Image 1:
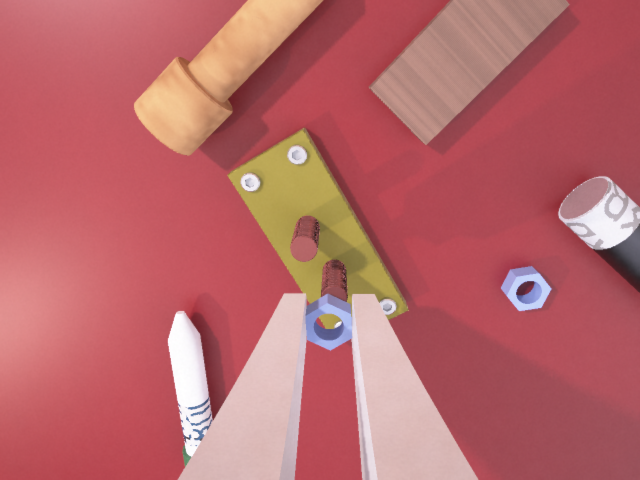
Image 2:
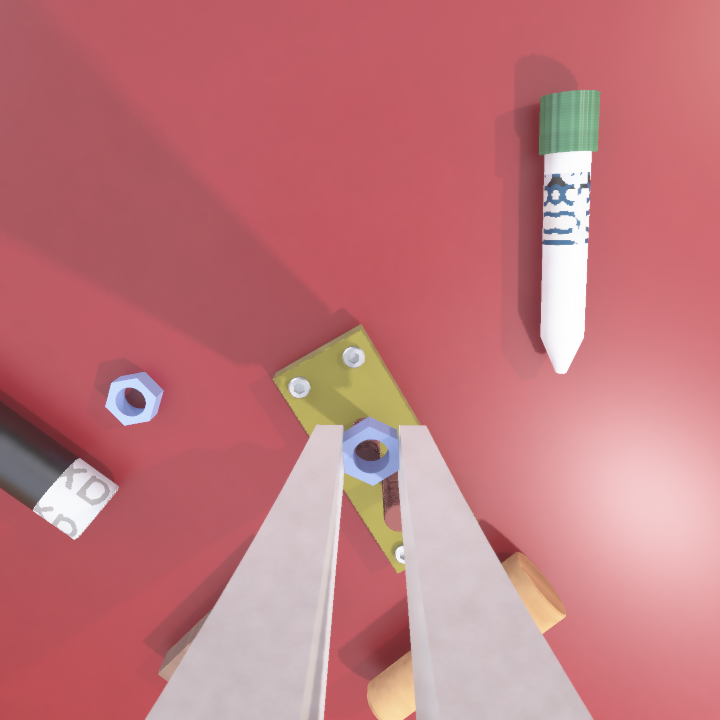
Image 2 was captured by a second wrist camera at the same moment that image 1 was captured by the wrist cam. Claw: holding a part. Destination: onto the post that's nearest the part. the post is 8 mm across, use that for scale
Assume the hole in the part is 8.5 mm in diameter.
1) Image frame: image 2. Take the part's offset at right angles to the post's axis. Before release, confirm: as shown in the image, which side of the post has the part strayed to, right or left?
Right

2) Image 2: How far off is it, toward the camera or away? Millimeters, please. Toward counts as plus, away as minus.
+5.2 mm

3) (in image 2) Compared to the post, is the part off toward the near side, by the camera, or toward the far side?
Toward the near side, 5.2 mm.

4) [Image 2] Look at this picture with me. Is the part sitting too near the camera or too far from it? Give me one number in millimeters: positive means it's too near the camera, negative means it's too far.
+5.2 mm
